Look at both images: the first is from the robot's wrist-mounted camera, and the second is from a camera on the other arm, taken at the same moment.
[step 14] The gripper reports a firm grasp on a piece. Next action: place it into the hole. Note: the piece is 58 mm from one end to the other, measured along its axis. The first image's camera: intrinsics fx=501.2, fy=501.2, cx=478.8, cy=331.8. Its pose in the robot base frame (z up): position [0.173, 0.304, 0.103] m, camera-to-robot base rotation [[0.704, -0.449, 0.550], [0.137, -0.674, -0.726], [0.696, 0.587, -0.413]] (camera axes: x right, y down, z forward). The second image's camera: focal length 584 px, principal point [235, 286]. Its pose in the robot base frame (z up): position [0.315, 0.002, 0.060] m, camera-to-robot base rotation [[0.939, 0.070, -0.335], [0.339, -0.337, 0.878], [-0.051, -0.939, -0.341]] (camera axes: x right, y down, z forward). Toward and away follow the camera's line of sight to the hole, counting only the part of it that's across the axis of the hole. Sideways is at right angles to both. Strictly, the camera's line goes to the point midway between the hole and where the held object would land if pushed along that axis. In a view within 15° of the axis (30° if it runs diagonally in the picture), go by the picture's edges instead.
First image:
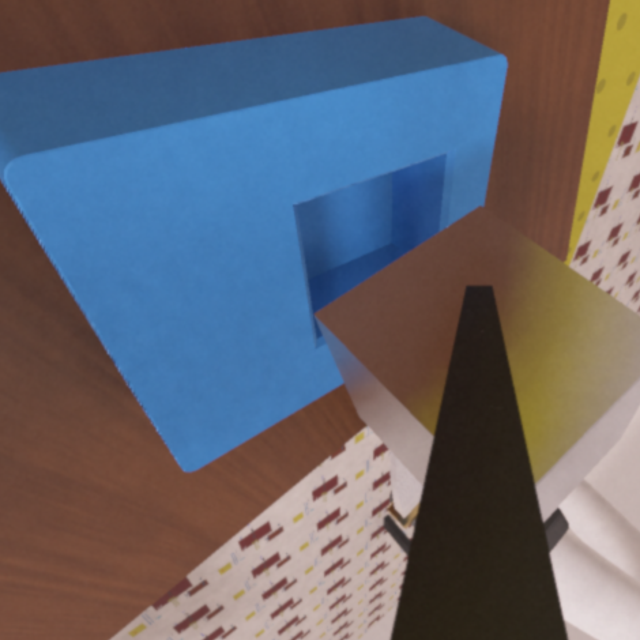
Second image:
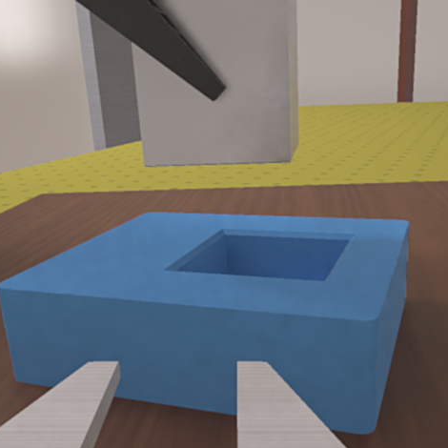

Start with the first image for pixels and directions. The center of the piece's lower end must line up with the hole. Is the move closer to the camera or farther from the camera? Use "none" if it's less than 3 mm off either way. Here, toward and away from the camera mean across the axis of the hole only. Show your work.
The first image: leading end at [414, 318], hole at [383, 252]
The second image: leading end at [228, 154], hole at [266, 250]
Let g be the gap along the axis, d the offset away from the first image's camera, and s the offset downward in the first image
s ≈ 8.8 mm
In the first image it looks 17.4 mm out along the axis: 0.78 g + 0.62 d - 0.02 s = 17.4
In the second image it looks 35.9 mm out along the axis: 0.96 g - 0.27 d - 0.09 s = 35.9
Solving: g = 34.1 mm, d = -14.6 mm
So: Farther

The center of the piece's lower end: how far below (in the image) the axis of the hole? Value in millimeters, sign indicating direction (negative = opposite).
8.8

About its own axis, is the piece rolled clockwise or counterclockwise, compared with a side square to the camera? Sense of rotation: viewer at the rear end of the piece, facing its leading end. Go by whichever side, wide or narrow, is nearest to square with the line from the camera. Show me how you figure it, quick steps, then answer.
Across its leading end, its midline runs from [339, 372] to [479, 270]
Square to the camera, that would run from [352, 386] to [474, 251]
So it's rolled about 22° clockwise
So: Clockwise

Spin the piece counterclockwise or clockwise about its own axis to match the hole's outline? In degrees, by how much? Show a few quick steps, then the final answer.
Across its leading end, its midline runs from [339, 372] to [479, 270]
Matched to the hole, that would run from [336, 361] to [478, 282]
So it's rolled about 11° counterclockwise
So: 11° clockwise

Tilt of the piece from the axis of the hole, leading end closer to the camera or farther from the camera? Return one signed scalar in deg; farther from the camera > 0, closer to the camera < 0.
0
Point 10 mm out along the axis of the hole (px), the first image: [402, 268]
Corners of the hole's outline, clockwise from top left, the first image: [300, 208], [450, 156], [438, 280], [319, 342]
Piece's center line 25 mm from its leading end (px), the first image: [478, 375]
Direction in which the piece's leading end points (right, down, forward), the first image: [-0.70, -0.59, 0.41]
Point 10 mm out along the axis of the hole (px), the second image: [265, 224]
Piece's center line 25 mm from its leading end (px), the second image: [224, 82]
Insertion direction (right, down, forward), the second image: [0.05, 0.94, 0.34]
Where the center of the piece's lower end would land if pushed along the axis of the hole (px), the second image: [233, 243]
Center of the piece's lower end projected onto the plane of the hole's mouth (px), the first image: [341, 252]

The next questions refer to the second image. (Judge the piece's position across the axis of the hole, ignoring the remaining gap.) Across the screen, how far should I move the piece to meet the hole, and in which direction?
12.4 mm to the right

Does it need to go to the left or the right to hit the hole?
right
